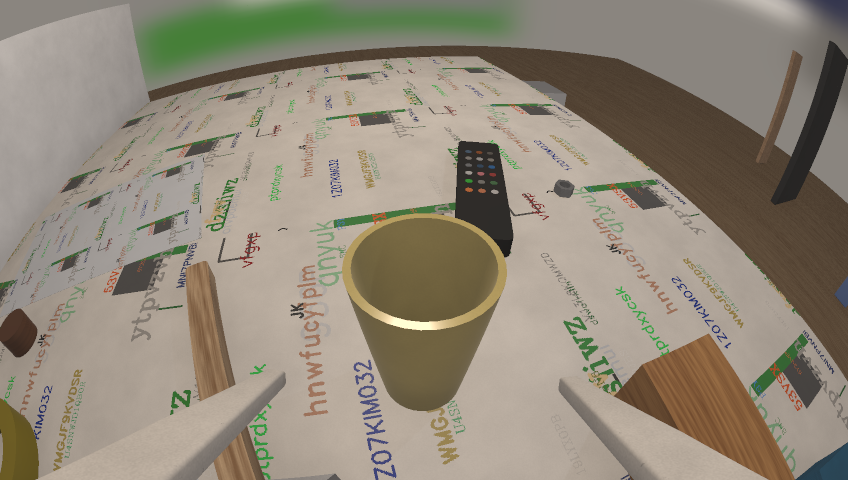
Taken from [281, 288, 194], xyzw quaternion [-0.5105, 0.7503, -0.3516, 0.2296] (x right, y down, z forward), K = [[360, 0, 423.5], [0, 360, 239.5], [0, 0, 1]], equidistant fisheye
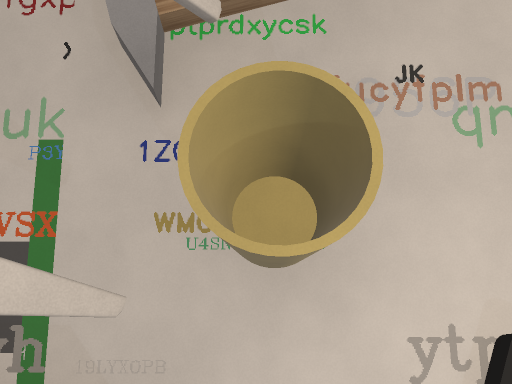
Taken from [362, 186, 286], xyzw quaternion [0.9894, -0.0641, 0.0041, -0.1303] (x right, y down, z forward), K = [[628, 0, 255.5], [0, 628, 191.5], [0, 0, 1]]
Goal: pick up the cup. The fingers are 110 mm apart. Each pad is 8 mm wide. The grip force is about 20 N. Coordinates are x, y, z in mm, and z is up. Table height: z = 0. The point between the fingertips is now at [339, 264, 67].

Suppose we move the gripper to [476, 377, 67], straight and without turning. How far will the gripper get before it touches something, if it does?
About 39 mm
